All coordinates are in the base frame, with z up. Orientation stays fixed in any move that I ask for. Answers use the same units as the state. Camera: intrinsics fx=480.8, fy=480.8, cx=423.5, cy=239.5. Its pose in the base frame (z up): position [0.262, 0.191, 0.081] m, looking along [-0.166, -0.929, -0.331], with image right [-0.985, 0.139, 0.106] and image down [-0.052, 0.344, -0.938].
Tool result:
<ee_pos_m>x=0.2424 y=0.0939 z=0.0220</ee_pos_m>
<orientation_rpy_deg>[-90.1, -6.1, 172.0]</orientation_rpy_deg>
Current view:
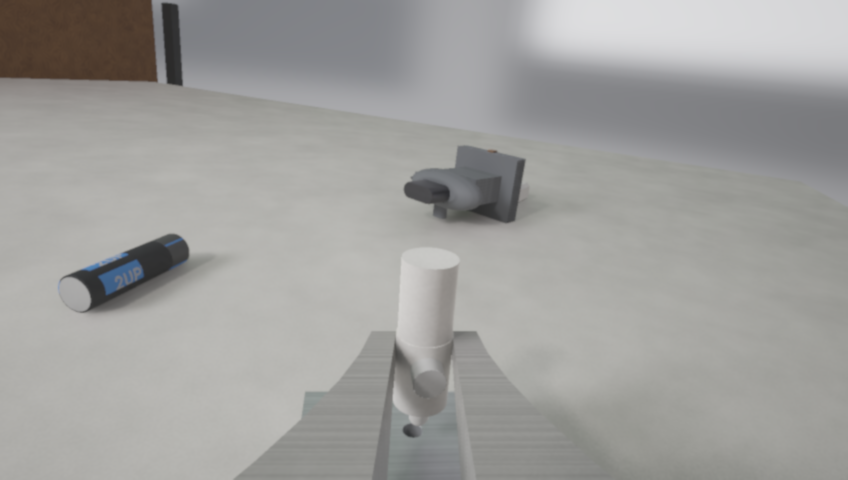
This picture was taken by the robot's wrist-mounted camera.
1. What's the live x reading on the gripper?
0.2424
